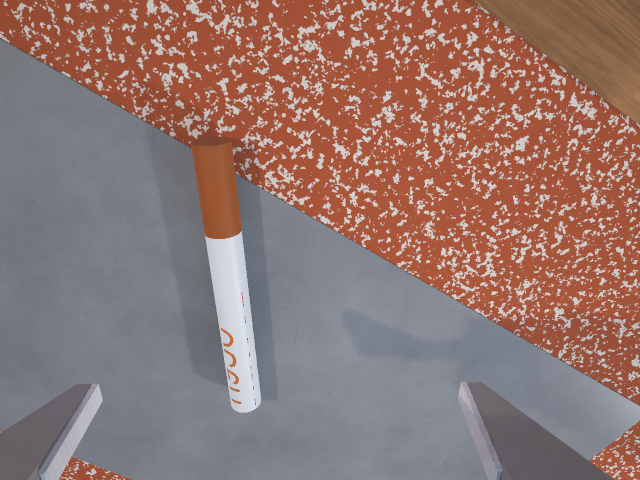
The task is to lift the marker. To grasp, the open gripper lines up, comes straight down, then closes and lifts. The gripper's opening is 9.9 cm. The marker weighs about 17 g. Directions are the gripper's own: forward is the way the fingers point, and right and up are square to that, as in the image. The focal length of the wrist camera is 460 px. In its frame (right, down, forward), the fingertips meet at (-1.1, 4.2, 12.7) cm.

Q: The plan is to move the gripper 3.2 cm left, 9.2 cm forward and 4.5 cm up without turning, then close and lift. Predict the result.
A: It's held firmly, and lifts cleanly.

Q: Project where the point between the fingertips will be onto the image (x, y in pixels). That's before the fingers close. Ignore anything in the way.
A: (214, 147)

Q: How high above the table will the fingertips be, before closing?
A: 0.4 cm

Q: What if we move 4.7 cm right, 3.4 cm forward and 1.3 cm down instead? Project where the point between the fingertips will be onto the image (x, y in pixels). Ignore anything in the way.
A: (419, 346)
